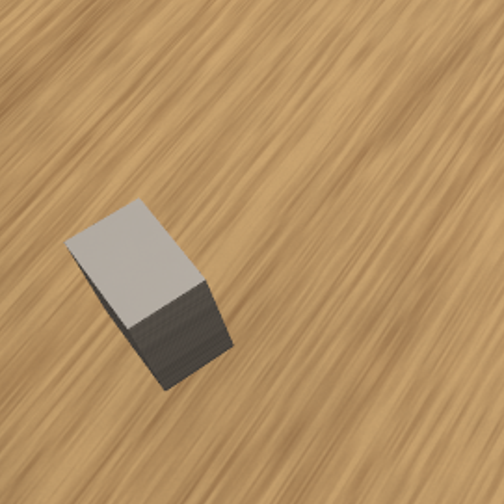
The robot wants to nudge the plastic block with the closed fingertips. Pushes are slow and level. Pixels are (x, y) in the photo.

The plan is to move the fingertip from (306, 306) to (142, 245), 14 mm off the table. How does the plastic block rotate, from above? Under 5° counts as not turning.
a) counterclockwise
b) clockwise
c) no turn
a
